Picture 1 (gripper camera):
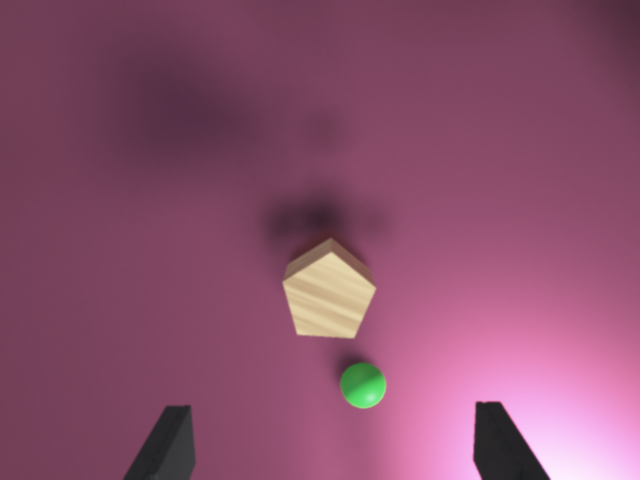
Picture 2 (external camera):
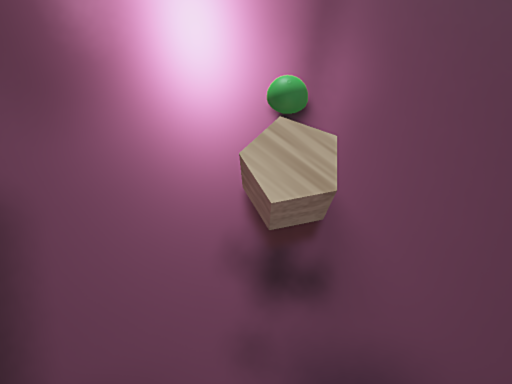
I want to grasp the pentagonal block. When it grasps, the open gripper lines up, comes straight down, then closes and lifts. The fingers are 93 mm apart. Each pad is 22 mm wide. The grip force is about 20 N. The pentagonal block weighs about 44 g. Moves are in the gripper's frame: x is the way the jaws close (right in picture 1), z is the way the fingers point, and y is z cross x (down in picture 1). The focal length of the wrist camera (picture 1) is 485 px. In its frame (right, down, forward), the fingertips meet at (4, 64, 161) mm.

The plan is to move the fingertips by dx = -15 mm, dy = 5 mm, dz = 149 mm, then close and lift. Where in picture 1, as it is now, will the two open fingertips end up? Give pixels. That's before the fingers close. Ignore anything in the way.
(234, 300) and (380, 297)

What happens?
It's held firmly, and lifts cleanly.
